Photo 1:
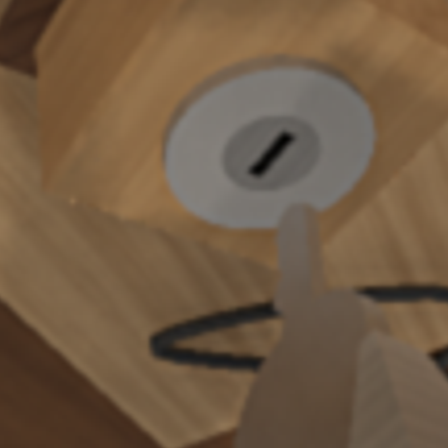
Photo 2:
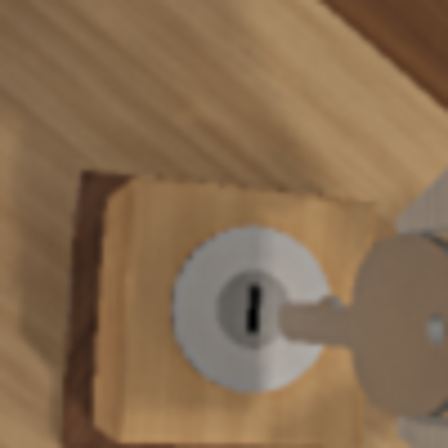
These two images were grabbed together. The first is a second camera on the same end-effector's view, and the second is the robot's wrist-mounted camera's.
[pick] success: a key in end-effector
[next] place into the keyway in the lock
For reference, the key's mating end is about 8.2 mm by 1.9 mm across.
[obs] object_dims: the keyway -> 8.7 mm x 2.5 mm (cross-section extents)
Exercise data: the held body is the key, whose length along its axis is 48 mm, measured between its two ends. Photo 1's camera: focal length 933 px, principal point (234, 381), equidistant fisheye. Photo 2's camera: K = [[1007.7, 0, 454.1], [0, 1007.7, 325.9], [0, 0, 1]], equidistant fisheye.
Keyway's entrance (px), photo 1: (271, 154)
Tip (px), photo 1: (291, 213)
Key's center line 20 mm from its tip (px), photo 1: (299, 318)
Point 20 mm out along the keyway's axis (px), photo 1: (303, 258)
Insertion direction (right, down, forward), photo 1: [-0.18, -0.81, 0.56]
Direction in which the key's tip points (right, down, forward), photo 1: [0.00, -0.72, 0.69]
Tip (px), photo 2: (281, 315)
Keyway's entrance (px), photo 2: (254, 309)
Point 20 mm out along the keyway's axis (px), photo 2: (287, 307)
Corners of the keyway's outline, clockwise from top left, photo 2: (248, 284), (262, 285), (259, 334), (246, 333)
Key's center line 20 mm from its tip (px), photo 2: (349, 321)
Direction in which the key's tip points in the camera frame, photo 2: [-0.65, -0.05, 0.76]
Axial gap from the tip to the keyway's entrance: 13.5 mm
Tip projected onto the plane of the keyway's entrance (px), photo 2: (259, 316)
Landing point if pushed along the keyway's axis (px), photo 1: (270, 145)
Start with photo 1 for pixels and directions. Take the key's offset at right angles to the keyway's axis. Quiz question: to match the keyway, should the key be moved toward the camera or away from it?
Away from it
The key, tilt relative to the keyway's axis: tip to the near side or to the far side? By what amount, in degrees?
12° to the far side
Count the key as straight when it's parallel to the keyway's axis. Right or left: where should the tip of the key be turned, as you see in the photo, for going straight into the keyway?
left
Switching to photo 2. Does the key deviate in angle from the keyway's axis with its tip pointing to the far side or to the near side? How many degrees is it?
13° to the near side
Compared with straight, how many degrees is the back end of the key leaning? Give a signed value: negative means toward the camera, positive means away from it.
+13°
